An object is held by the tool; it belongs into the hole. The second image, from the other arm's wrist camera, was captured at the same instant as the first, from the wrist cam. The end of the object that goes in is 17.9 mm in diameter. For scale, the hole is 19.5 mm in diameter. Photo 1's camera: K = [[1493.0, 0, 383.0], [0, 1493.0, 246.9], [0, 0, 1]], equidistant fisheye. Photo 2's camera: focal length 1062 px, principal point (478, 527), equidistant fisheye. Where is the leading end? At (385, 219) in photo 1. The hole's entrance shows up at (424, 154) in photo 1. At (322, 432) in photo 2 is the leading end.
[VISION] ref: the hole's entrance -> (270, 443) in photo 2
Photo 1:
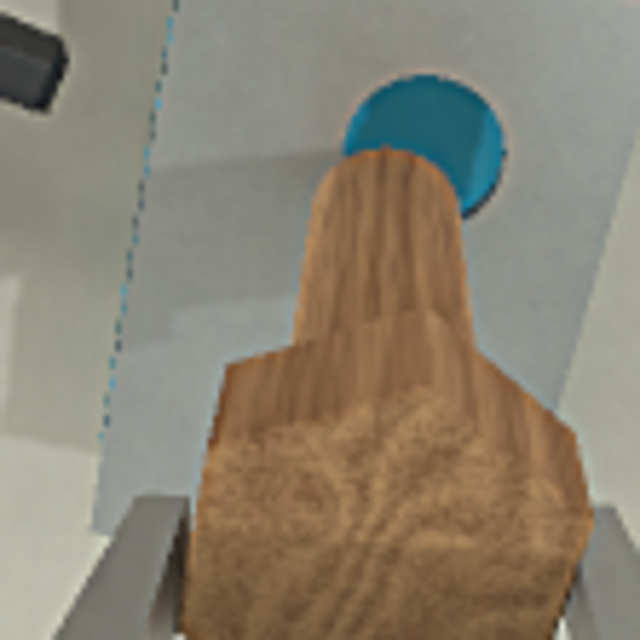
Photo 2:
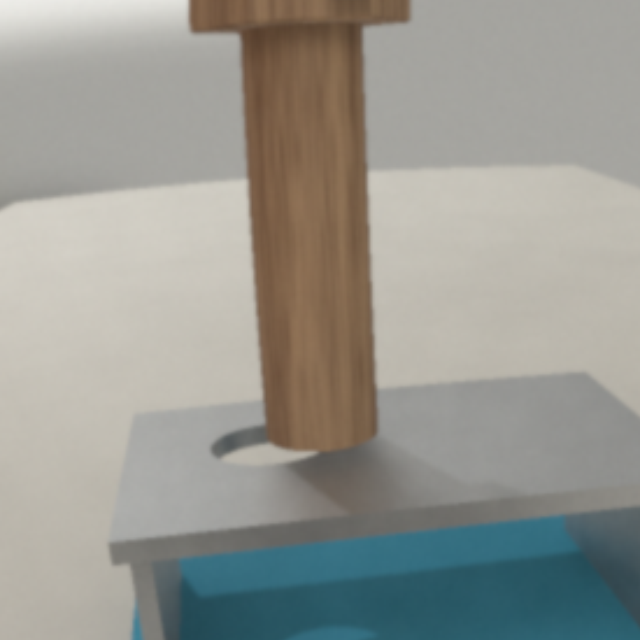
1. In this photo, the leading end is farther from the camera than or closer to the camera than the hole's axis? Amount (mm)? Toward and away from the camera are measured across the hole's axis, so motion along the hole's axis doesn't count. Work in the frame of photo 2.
closer, 3 mm
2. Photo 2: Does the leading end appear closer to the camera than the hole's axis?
yes
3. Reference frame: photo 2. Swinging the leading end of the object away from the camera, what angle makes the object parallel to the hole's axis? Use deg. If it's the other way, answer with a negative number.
0
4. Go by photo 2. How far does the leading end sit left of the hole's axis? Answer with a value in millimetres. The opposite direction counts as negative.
-9
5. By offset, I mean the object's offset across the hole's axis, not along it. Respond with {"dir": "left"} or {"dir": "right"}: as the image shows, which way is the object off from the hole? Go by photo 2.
{"dir": "right"}
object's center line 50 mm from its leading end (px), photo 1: (382, 410)
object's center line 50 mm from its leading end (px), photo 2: (304, 113)
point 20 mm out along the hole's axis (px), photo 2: (260, 322)
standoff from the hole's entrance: 2 mm
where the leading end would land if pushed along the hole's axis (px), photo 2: (323, 443)
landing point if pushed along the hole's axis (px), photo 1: (385, 213)
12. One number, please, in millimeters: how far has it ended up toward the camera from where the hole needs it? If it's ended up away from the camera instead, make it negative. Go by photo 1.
-7 mm
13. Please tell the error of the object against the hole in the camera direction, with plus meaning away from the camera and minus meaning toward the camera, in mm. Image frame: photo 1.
+7 mm
